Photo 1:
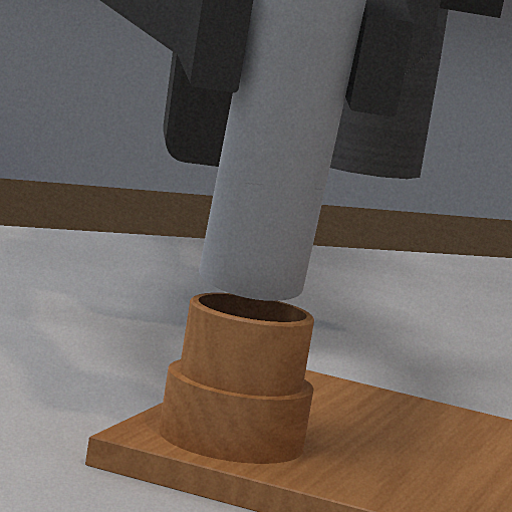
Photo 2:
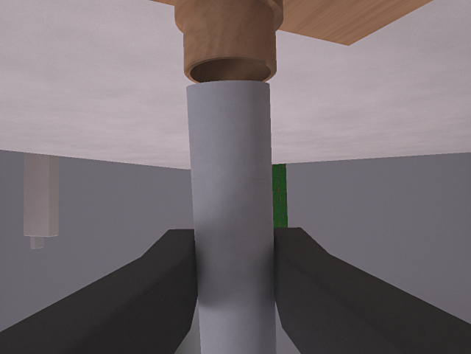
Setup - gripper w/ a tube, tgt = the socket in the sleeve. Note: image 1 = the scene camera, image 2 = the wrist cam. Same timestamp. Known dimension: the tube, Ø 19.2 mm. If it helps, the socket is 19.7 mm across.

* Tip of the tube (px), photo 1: (251,278)
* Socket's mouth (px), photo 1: (252,307)
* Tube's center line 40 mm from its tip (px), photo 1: (294,66)
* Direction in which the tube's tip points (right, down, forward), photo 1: [-0.21, 0.91, 0.35]
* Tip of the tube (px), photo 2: (228,86)
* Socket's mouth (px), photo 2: (230,74)
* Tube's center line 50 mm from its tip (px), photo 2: (236,291)
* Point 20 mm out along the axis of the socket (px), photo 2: (232,156)
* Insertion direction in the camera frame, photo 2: [-0.02, -1.00, 0.05]
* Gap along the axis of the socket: 4.4 mm
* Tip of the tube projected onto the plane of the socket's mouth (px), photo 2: (227,68)
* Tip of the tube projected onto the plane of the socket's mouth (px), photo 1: (247,302)
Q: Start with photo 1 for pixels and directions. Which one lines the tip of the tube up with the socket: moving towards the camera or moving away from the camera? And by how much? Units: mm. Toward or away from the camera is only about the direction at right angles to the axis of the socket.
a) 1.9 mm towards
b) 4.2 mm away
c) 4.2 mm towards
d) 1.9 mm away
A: c
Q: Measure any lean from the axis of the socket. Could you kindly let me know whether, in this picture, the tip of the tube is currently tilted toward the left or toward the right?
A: The tip is tilted toward the left.
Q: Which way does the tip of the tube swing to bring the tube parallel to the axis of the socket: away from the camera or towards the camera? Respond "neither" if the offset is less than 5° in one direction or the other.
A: Towards
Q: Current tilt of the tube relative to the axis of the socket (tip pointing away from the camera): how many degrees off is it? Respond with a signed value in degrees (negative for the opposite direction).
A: 10.3
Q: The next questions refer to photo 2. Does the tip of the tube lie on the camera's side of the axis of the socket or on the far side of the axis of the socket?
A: Camera's side
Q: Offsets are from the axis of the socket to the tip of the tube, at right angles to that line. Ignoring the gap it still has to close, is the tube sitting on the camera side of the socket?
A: Yes
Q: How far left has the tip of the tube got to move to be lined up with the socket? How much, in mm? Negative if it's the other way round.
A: -0.6
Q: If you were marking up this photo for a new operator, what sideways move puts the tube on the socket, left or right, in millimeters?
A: Right, 0.6 mm
